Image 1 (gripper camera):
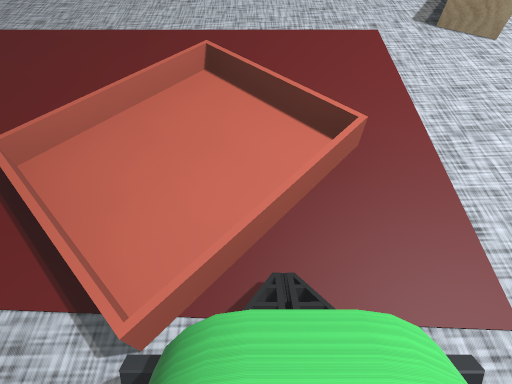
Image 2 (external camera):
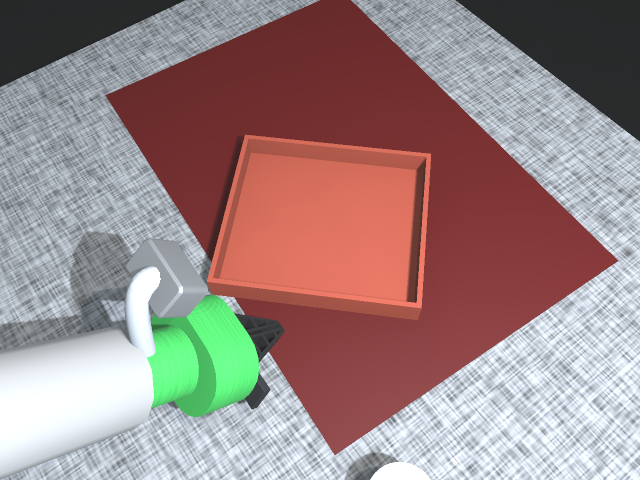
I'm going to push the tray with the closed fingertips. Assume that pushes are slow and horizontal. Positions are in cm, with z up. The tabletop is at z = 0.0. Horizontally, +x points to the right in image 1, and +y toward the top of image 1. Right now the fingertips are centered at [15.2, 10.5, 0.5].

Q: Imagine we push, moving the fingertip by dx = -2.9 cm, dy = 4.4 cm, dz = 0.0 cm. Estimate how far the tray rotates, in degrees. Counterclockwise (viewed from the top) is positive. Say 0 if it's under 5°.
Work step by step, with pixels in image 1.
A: The push goes from [283, 284] to [225, 205].
In image 1, it goes mostly up.
The center of mass is at [186, 150].
The push's line passes through the center of mass.
Pushing up, through the center of mass, slides it with almost no turn.
Answer: 0
